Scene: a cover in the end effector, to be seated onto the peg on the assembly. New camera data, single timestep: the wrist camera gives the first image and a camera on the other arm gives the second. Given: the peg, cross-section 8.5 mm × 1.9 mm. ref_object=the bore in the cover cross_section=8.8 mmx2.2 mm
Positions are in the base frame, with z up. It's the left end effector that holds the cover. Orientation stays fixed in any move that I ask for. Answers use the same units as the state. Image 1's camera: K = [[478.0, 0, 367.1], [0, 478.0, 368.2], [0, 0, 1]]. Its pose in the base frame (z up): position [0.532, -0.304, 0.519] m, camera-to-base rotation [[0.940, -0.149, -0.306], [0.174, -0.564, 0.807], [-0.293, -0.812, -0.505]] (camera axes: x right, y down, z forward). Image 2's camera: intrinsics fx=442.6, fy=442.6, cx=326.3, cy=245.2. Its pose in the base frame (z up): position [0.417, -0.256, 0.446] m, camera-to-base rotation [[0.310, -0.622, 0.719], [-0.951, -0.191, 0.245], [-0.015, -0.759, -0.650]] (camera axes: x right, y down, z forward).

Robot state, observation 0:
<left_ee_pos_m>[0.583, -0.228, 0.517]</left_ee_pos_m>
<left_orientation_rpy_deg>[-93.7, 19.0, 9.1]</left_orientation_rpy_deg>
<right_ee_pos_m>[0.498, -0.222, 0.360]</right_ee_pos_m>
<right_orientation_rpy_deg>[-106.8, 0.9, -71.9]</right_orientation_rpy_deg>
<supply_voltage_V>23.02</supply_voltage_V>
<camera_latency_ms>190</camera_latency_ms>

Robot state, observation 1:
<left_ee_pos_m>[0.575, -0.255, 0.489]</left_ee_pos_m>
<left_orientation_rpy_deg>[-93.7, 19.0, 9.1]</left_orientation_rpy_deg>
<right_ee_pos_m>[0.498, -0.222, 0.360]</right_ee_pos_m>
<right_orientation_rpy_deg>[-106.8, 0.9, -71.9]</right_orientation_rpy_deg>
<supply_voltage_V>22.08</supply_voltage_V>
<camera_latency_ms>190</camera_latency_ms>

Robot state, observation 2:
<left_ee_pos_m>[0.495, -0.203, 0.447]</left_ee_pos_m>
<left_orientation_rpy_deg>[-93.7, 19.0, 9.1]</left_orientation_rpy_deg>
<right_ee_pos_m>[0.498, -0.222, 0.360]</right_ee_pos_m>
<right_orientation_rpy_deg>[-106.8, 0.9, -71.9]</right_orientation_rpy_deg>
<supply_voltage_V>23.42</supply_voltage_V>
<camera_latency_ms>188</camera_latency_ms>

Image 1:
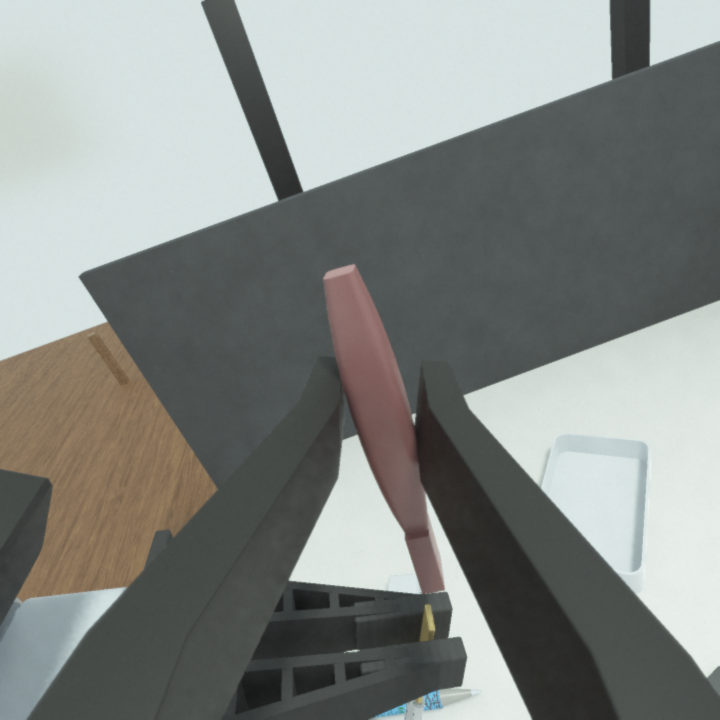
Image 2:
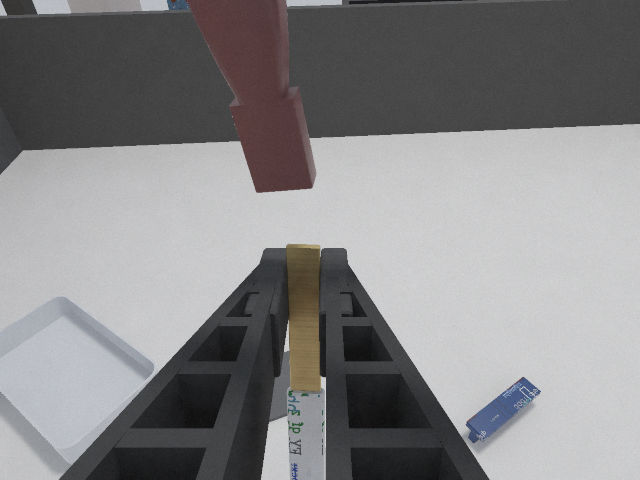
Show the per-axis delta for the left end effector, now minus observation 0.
[-0.088, 0.025, -0.070]
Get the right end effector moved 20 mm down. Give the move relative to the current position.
[0.000, 0.000, -0.020]
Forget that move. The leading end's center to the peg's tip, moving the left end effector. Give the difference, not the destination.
[-0.004, -0.005, -0.015]
